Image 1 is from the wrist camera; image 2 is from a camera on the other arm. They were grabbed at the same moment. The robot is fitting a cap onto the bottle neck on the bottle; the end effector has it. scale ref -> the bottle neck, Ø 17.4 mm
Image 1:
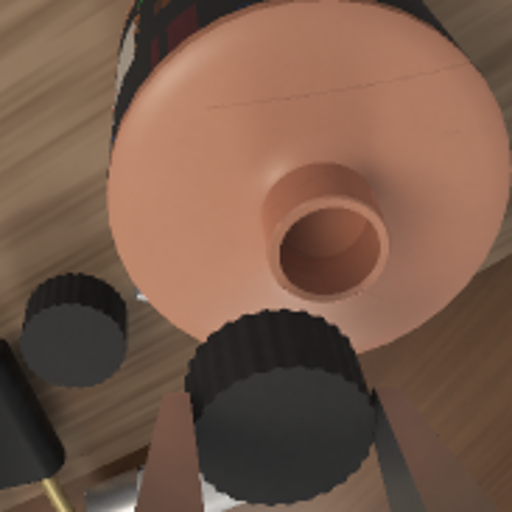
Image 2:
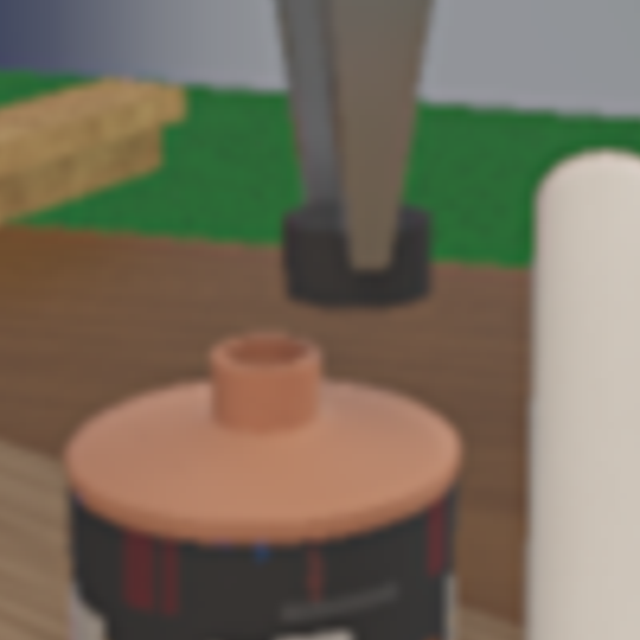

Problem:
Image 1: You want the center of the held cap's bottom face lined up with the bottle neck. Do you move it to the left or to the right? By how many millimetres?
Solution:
right, 11 mm

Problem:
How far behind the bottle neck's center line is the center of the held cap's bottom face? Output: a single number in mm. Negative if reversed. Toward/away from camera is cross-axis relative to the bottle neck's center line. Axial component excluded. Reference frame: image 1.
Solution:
11

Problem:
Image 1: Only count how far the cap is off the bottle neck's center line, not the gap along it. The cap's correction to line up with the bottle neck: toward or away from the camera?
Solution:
Toward
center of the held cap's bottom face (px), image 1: (272, 380)
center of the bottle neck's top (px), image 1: (330, 252)
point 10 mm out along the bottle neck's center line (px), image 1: (341, 291)
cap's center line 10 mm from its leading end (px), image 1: (282, 428)
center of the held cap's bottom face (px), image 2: (358, 291)
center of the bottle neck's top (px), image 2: (265, 352)
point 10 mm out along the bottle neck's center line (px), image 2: (265, 293)
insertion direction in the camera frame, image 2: [-0.03, 0.98, 0.19]
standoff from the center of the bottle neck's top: 12 mm
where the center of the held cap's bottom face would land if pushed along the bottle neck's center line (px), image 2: (357, 361)
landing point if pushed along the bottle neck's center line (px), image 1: (264, 329)
